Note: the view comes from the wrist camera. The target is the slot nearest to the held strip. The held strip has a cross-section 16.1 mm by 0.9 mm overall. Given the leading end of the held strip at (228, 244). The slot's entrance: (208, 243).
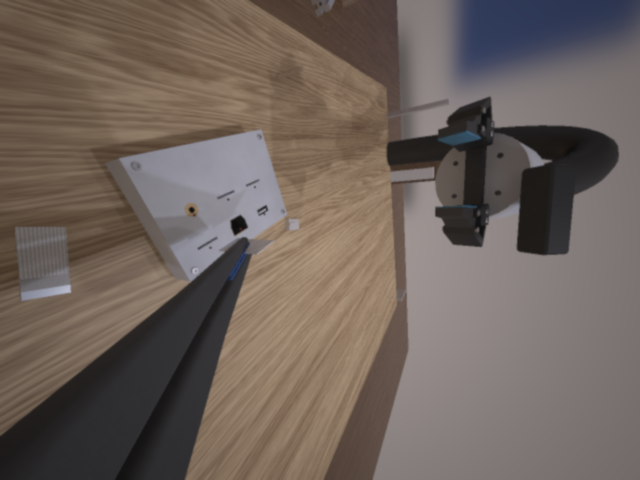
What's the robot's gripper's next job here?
It's lined up and straight, so guide it straight in.
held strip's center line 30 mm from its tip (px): (260, 246)
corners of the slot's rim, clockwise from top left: (197, 247), (216, 236), (217, 238), (198, 250)
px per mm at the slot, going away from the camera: 1.3
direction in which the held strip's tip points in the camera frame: [-0.85, -0.04, 0.52]
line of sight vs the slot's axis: 33°
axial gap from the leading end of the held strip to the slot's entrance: 22 mm
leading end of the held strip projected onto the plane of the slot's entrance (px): (208, 242)
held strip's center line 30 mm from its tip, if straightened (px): (260, 247)
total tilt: 0°
